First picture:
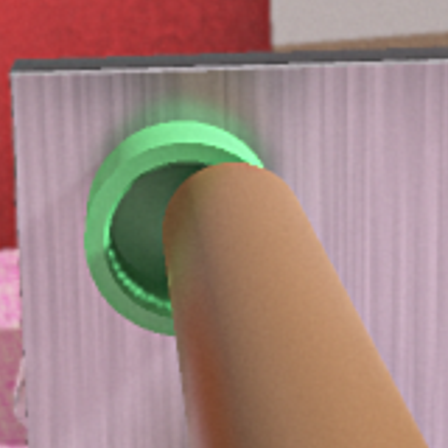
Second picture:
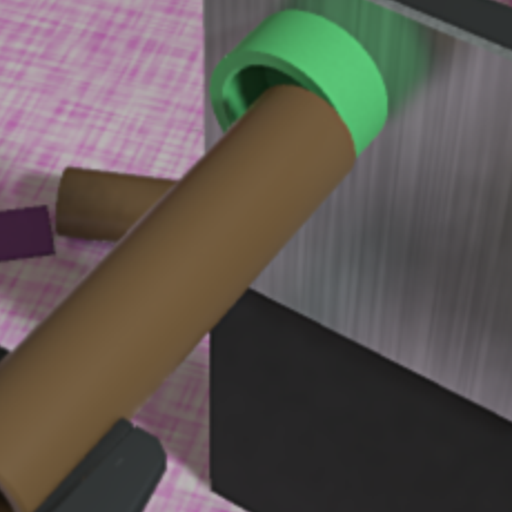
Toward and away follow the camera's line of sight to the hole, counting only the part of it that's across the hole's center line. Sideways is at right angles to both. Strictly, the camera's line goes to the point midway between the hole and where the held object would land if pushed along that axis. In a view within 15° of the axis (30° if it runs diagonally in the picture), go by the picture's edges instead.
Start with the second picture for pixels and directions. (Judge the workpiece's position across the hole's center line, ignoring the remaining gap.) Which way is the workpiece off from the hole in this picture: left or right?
right
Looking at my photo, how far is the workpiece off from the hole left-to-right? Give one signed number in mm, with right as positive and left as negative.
+4.8 mm
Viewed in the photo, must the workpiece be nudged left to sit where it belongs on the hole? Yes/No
Yes
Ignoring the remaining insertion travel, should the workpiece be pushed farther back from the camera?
Yes.
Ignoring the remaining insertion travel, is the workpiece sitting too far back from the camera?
No.
